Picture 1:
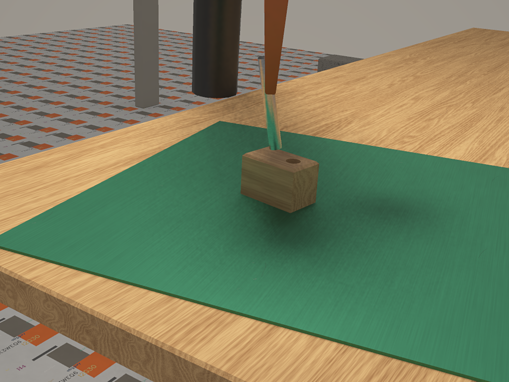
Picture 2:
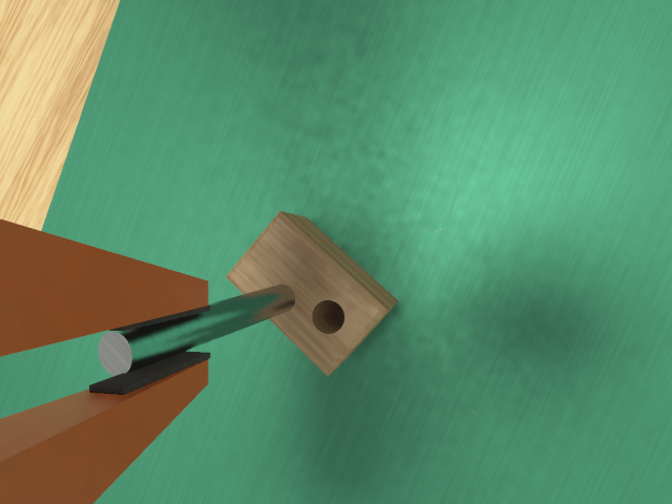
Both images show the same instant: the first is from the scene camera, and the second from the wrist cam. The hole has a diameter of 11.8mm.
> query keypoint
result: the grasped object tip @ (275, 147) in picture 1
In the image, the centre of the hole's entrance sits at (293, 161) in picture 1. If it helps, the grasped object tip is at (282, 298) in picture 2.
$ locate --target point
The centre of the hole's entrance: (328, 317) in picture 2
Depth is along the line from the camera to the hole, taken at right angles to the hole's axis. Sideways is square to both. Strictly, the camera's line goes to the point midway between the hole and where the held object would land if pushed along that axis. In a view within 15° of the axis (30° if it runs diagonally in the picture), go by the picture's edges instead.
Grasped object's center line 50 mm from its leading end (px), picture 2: (184, 330)
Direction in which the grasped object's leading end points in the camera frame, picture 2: [0.40, -0.08, 0.91]

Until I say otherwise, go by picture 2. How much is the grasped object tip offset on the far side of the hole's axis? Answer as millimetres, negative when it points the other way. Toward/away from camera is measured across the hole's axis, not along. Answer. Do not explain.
+11
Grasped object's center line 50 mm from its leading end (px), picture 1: (267, 86)
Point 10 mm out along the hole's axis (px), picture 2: (320, 320)

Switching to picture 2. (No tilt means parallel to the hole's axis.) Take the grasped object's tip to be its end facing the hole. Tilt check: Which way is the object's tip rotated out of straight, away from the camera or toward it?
The tip is rotated 11° toward the camera.
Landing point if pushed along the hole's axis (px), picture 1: (275, 157)
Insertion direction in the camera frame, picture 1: [-0.05, 0.93, 0.37]
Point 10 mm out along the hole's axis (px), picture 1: (294, 148)
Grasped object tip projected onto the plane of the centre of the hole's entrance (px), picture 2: (290, 296)
